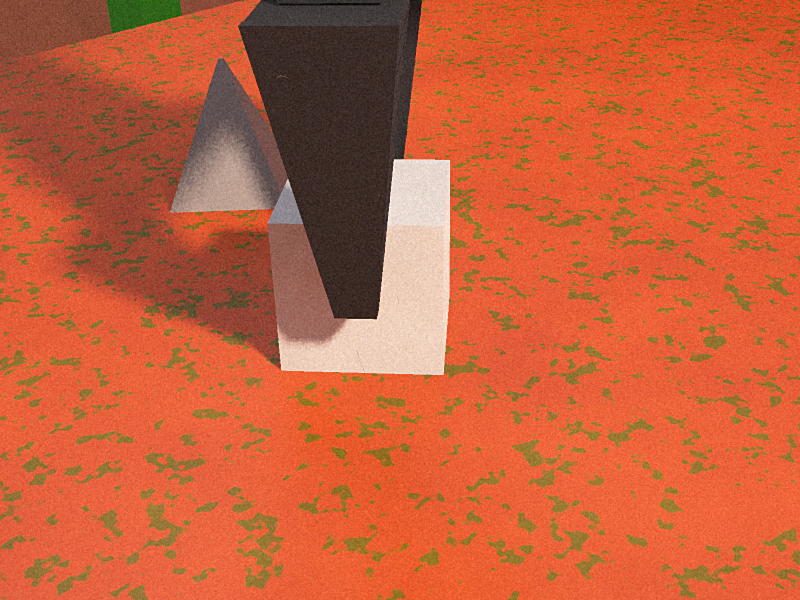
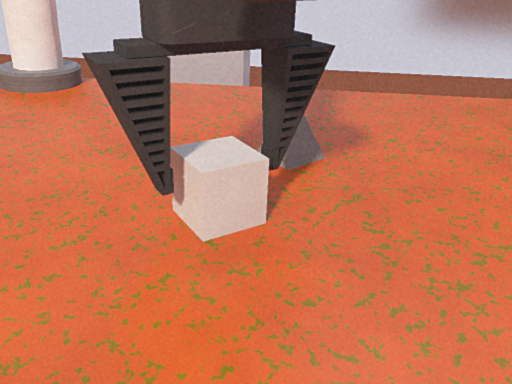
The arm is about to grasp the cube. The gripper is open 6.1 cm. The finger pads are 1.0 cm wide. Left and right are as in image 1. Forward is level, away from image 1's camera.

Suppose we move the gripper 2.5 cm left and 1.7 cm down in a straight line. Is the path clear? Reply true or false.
true
